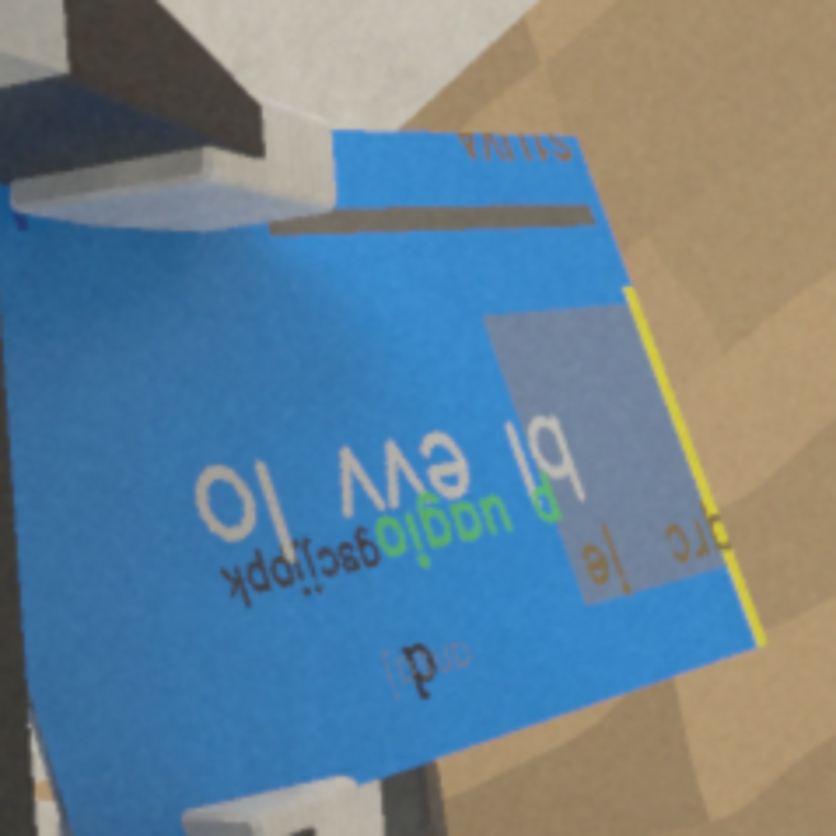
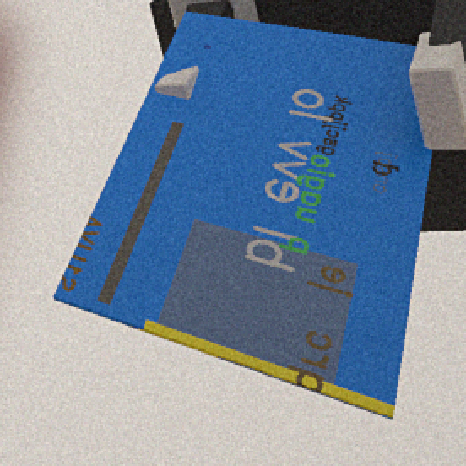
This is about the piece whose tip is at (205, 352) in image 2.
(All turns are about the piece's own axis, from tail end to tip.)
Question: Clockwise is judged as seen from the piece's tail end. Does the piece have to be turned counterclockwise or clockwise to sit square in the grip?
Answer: Clockwise
